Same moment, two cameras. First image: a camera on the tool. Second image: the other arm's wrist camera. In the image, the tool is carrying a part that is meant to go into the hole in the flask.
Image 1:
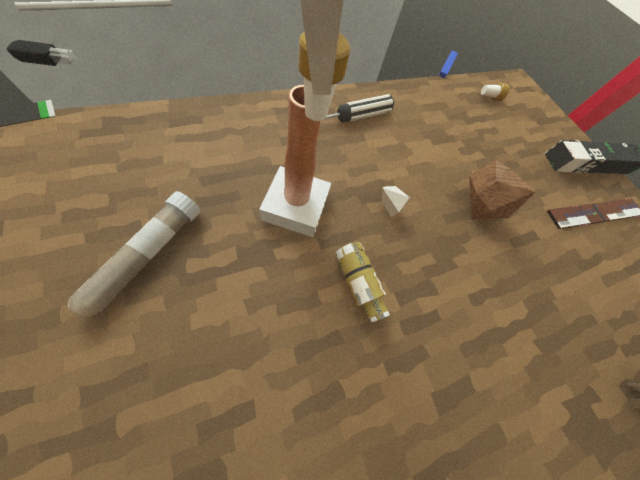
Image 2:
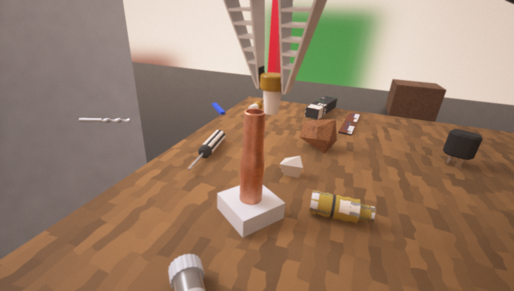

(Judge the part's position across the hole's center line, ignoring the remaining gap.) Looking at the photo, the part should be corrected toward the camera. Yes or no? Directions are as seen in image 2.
No

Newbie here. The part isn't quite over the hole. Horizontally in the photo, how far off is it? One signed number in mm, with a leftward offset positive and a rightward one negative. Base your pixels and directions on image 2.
-13 mm

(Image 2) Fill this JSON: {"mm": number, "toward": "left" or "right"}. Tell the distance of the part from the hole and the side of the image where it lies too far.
{"mm": 13, "toward": "right"}

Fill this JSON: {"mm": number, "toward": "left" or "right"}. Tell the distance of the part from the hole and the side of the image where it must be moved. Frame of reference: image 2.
{"mm": 13, "toward": "left"}
